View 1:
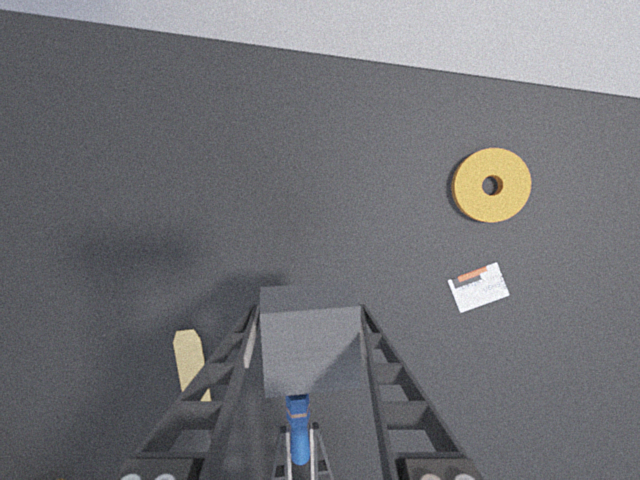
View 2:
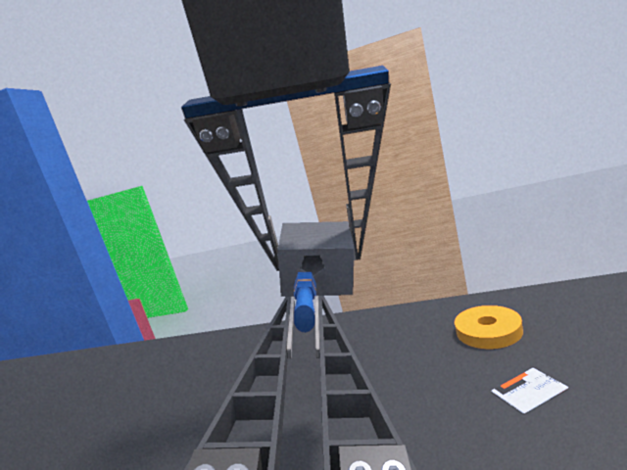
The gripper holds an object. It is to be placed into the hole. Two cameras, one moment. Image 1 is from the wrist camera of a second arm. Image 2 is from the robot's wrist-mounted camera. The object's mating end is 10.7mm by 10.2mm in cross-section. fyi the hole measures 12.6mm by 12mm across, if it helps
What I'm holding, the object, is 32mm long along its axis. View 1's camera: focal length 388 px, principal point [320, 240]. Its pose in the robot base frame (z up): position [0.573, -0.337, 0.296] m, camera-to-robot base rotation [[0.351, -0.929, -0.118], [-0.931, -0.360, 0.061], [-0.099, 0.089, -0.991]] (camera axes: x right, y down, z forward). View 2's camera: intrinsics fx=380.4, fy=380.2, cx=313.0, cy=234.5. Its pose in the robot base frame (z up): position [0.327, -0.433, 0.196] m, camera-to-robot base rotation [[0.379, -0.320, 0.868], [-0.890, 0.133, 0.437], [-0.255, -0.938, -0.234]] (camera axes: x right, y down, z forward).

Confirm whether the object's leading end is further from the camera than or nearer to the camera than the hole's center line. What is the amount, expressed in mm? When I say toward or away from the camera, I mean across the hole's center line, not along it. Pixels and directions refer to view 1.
3.1 mm further
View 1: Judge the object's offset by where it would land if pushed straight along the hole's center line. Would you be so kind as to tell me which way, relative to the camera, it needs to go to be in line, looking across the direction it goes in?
Toward the camera
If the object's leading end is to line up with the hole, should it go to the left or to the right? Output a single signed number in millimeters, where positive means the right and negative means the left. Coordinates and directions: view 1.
4.2
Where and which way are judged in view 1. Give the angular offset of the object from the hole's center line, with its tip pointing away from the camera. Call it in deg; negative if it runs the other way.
-1
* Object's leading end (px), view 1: [297, 393]
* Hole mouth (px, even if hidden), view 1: [306, 379]
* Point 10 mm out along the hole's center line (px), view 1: [307, 399]
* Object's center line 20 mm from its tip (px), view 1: [299, 430]
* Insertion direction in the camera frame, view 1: [-0.02, -0.97, -0.25]
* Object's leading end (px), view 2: [305, 279]
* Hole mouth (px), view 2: [312, 265]
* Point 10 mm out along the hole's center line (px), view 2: [312, 274]
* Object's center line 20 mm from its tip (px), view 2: [304, 302]
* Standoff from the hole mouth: 8.9 mm
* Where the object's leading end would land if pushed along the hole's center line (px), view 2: [305, 271]
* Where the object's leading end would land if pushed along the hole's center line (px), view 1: [296, 376]
